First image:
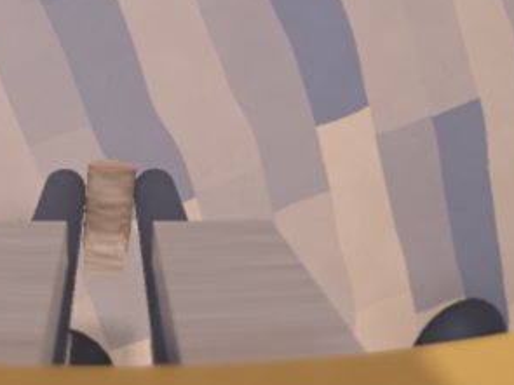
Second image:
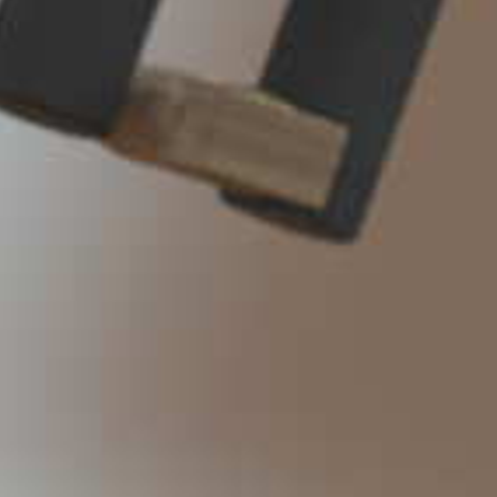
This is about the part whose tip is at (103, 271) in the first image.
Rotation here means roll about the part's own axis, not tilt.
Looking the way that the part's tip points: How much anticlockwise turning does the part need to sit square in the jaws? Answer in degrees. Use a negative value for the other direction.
4
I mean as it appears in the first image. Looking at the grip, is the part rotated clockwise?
Yes
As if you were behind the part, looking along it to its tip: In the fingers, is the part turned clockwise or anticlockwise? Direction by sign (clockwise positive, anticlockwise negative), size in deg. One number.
4
